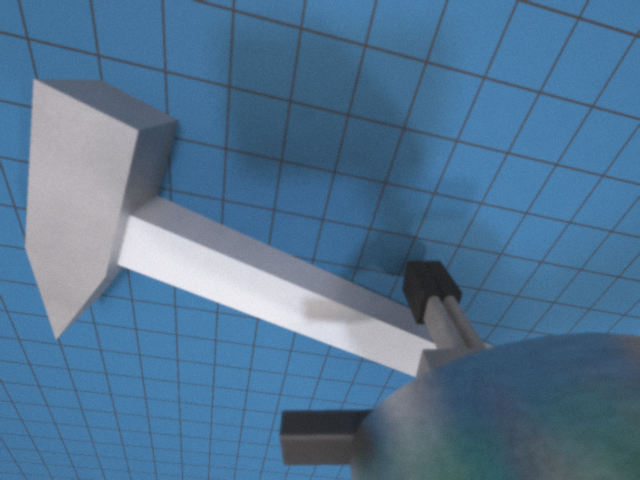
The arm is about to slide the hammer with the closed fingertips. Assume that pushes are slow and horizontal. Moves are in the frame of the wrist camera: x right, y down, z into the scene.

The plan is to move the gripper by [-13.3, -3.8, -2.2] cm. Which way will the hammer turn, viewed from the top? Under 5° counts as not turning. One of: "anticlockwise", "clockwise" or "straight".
anticlockwise

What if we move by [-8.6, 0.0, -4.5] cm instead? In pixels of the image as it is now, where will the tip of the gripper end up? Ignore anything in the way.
[149, 297]

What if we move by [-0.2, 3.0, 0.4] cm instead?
[413, 344]

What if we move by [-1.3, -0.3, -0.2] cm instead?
[391, 269]
